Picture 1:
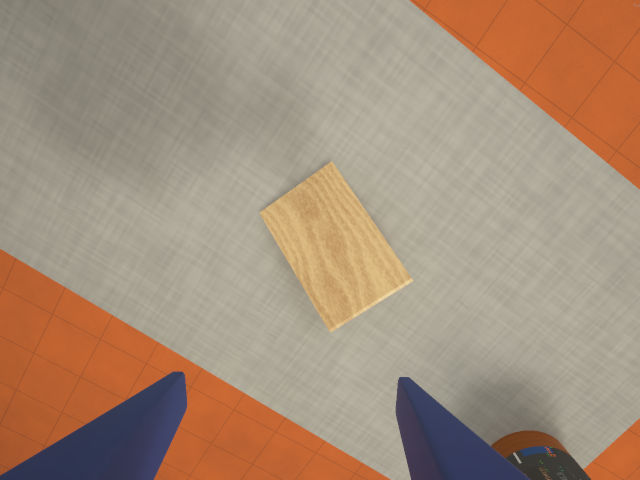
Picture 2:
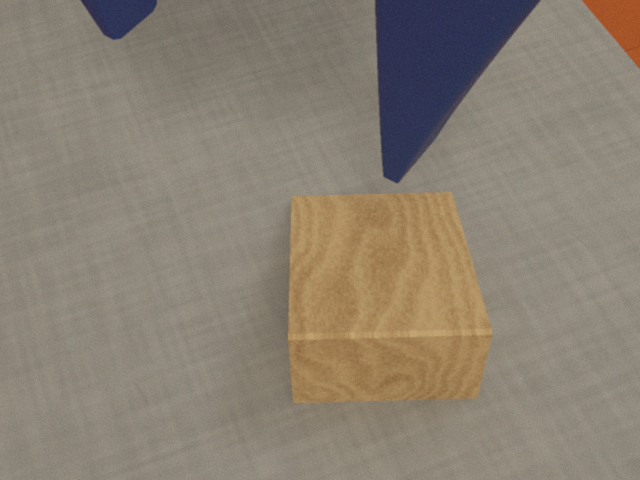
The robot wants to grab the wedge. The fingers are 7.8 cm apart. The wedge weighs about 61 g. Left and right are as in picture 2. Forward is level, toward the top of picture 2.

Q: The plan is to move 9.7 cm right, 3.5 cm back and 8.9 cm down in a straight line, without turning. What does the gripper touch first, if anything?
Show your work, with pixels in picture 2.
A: Path of the gripper's tip: (261, 86) to (615, 394)
Height above the table: 11.5 cm to 2.6 cm
After 12.3 cm, a finger hits the wedge at (454, 317).
Answer: The wedge
